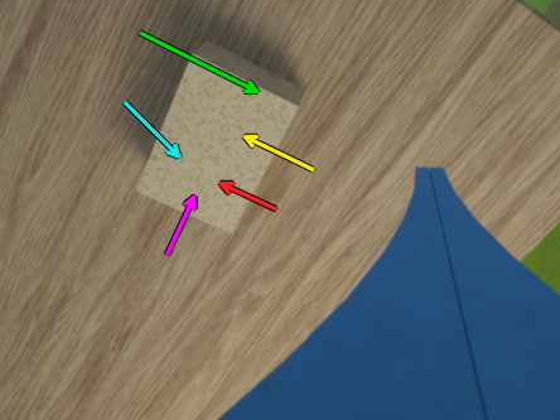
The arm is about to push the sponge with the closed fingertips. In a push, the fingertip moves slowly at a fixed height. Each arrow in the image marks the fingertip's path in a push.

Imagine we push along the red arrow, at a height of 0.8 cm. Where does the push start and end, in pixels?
From (275, 208) to (221, 183)

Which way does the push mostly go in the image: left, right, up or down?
left

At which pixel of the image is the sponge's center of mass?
(220, 140)

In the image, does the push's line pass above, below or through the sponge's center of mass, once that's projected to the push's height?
Below it

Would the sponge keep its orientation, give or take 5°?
No.
